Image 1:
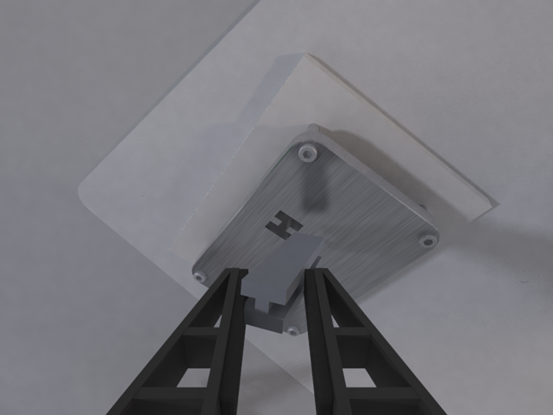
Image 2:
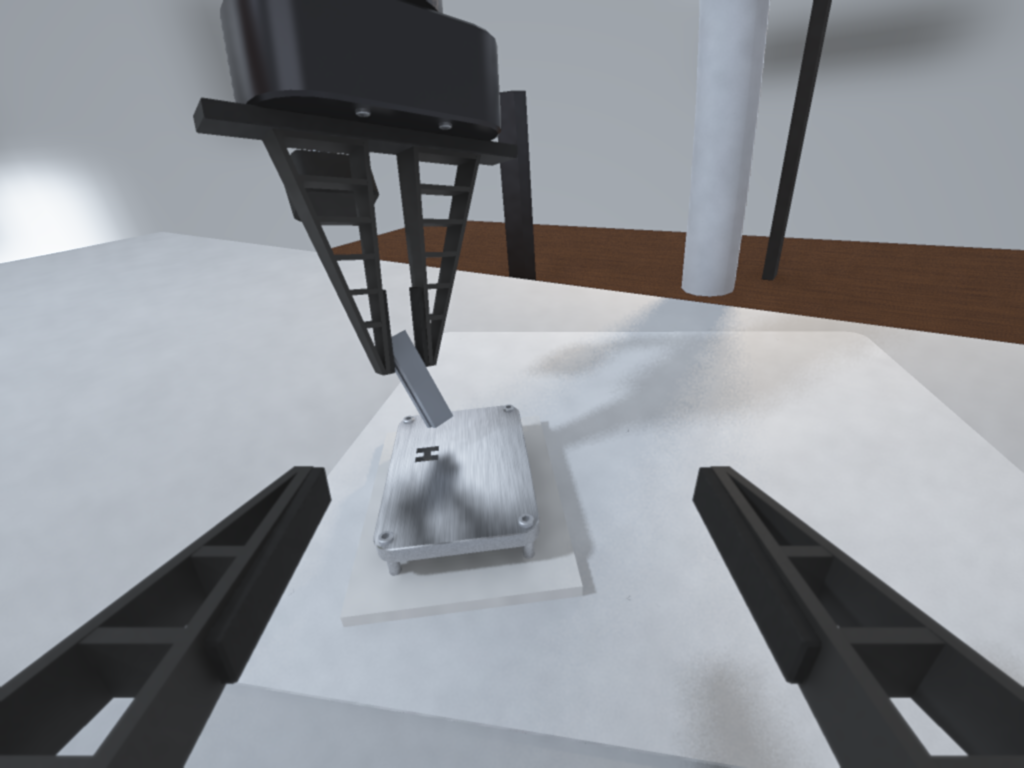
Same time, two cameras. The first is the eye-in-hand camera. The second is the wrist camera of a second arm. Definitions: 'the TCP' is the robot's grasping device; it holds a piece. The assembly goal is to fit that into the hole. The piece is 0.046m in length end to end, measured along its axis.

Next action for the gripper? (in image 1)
Swing the piece's tail end 11.4° right and 24.5° to the far side, pivoting on its tip. Twist it 35.2° clockwise, as seen from its tail end. Shift the piece 10.4 mm left and 2.8 mm to the far side. Then push it straight in.
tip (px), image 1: (307, 249)
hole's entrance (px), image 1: (283, 226)
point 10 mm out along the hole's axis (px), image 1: (279, 243)
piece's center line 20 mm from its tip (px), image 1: (292, 268)
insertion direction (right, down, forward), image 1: [0.19, -0.59, 0.79]
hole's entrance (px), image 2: (427, 453)
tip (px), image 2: (440, 422)
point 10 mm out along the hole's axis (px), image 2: (423, 437)
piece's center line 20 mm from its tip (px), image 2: (420, 386)
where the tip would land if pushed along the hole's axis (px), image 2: (444, 443)
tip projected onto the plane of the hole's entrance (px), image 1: (311, 226)
